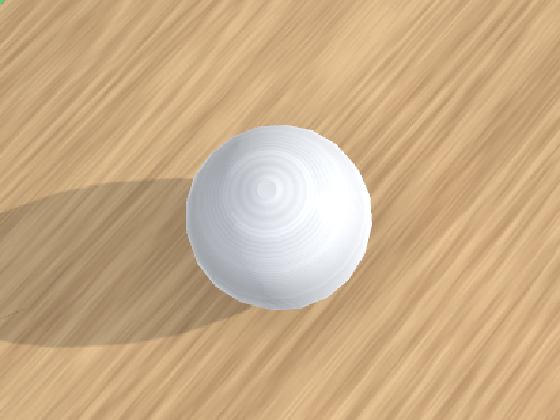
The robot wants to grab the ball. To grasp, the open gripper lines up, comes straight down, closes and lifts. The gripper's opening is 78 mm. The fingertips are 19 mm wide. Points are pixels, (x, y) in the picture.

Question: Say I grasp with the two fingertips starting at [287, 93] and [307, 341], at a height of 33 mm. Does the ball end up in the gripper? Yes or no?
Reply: Yes
